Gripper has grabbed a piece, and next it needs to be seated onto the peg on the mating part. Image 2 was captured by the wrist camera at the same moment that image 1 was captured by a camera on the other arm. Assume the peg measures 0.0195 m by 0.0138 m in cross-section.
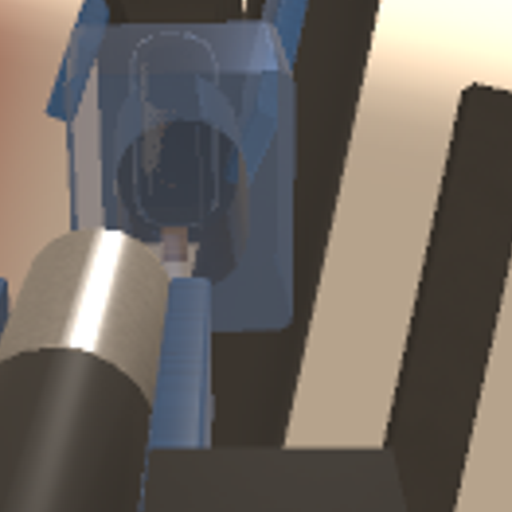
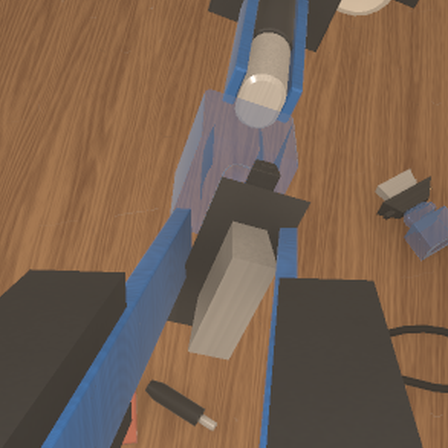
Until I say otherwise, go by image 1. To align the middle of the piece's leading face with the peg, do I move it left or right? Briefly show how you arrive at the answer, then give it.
Leading end at [182, 208], peg at [100, 322]
Gap along the axis ≈ 29.0 mm
Pushed straight on, it lands at [165, 305]
Its miss has a component of 59.4 px right
Scale that way ≈ 10.75 px/mm
Offset = 59.4 / 10.75 = 5.5 mm
Answer: Left

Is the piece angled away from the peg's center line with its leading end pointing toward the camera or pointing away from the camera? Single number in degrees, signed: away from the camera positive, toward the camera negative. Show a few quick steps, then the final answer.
Leading end at [182, 208]
50 mm back along its center line: [169, 77]
If it were straight, that would be at [203, 93]
The difference has a component of 7.4 px toward the camera
At about 7.26 px/mm, that's 7.4 / 7.26 = 1.0 mm
Its back end leans asin(1.0 / 50) = 1° that way, so its leading end points away from the camera
Answer: 1

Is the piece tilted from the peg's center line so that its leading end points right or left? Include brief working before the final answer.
Leading end at [182, 208]
50 mm back along its center line: [169, 77]
If it were straight, that would be at [203, 93]
The difference has a component of 36.8 px left
At about 7.44 px/mm, that's 36.8 / 7.44 = 4.9 mm
Its back end leans asin(4.9 / 50) = 6° that way, so its leading end points right
Answer: Right

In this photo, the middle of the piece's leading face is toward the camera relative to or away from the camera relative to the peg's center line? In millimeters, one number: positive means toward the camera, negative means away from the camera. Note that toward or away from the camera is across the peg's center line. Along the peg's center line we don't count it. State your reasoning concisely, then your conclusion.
Image 1: leading end at [182, 208], peg at [100, 322]
Image 2: leading end at [232, 147], peg at [260, 104]
Let g be the gap along the axis, d the offset away from image 1's camera, and s the offset to the right in image 1
s ≈ 5.5 mm
In image 1 it looks 14.3 mm out along the axis: 0.39 g - 0.92 d + 0.04 s = 14.3
In image 2 it looks 12.5 mm out along the axis: 0.52 g + 0.85 d = 12.5
Solving: g = 29.0 mm, d = -3.0 mm
Answer: 3.0

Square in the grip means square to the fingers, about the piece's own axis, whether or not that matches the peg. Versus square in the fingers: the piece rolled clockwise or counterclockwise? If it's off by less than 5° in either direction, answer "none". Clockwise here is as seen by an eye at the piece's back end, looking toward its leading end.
Clockwise
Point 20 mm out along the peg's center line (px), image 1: [119, 251]
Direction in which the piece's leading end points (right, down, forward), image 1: [0.08, 0.43, -0.90]
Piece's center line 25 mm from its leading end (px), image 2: [231, 206]
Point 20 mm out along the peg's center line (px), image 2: [254, 141]
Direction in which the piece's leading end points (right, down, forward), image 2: [-0.06, -0.67, 0.74]
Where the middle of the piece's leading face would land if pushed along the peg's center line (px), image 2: [243, 92]
